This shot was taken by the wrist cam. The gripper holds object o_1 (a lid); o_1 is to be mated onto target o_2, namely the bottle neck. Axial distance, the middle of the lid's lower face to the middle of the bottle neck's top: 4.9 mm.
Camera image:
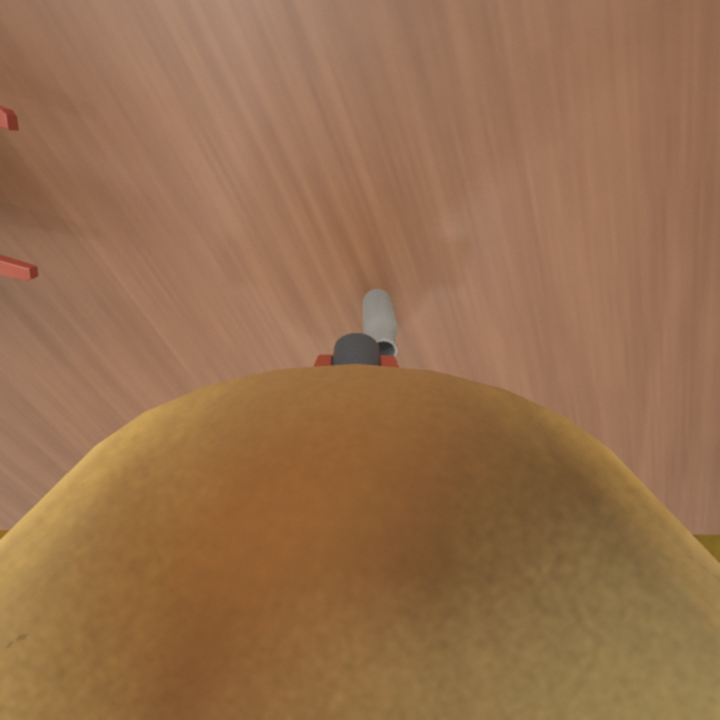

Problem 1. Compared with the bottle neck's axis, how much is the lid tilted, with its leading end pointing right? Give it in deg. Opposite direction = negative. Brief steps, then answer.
Leading end at (356,350)
10 mm back along its center line: (356,369)
If it were straight, that would be at (356,363)
The difference has a component of 0.8 px left
At about 2.97 px/mm, that's 0.8 / 2.97 = 0.3 mm
Its back end leans asin(0.3 / 10) = 2° that way, so its leading end points right
So: +2

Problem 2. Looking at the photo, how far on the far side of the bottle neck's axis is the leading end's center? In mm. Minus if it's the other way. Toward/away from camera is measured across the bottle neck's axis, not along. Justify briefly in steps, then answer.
Leading end at (356,350), bottle neck at (383,351)
Gap along the axis ≈ 4.9 mm
Pushed straight on, it lands at (356,344)
Its miss has a component of 9.2 px towards the camera
Scale that way ≈ 2.4 px/mm
Offset = 9.2 / 2.4 = 3.8 mm
So: -3.8

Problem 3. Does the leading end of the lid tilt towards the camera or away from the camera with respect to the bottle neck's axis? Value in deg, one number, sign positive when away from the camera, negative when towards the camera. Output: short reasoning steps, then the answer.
Leading end at (356,350)
10 mm back along its center line: (356,369)
If it were straight, that would be at (356,363)
The difference has a component of 6.7 px away from the camera
At about 2.59 px/mm, that's 6.7 / 2.59 = 2.6 mm
Its back end leans asin(2.6 / 10) = 15° that way, so its leading end points towards the camera
So: -15

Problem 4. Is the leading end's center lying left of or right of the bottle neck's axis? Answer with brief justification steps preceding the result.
Leading end at (356,350), bottle neck at (383,351)
Gap along the axis ≈ 4.9 mm
Pushed straight on, it lands at (356,344)
Its miss has a component of 26.2 px left
Scale that way ≈ 2.68 px/mm
Offset = 26.2 / 2.68 = 9.8 mm
So: left
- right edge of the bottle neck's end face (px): (397,350)
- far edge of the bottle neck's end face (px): (383,363)
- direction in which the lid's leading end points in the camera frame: [0.01, -0.69, 0.72]
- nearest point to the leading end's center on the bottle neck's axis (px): (384,357)
